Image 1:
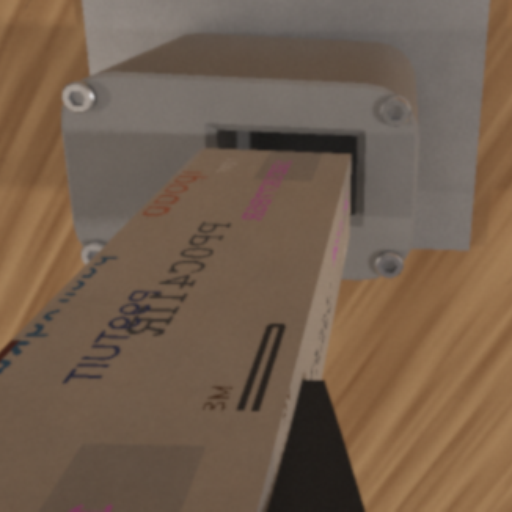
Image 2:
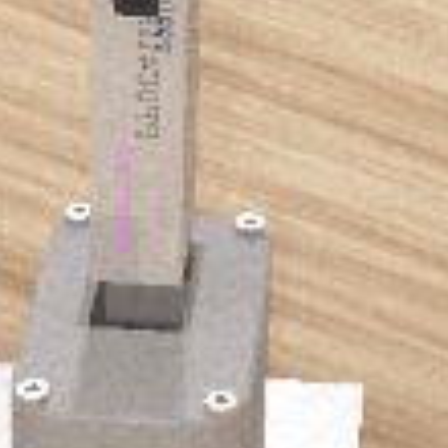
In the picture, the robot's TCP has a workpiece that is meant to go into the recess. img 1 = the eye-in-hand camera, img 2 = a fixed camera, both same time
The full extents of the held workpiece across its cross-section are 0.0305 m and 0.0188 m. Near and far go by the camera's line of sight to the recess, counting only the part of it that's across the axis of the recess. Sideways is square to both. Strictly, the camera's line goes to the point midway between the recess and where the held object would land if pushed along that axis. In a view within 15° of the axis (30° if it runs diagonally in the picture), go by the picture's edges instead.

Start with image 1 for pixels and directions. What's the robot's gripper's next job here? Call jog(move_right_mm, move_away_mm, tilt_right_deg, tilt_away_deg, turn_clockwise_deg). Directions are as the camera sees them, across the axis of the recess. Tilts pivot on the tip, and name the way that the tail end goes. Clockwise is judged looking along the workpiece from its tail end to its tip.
jog(0.1, -0.1, 0, 0, 0)
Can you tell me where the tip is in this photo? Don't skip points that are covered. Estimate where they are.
(277, 193)
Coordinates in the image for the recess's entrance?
(286, 176)
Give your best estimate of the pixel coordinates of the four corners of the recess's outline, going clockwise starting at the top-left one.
(213, 132), (356, 138), (355, 218), (217, 213)
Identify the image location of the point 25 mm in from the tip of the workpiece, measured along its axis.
(248, 248)
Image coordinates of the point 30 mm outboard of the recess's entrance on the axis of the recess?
(255, 236)
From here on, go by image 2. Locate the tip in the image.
(143, 244)
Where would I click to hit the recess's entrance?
(142, 282)
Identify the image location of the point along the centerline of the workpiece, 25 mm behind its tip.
(144, 141)
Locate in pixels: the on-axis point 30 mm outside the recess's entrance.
(144, 160)
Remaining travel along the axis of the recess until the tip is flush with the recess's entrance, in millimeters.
9.7 mm
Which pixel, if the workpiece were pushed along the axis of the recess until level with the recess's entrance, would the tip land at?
(142, 283)
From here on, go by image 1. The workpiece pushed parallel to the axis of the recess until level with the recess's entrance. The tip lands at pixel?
(285, 176)
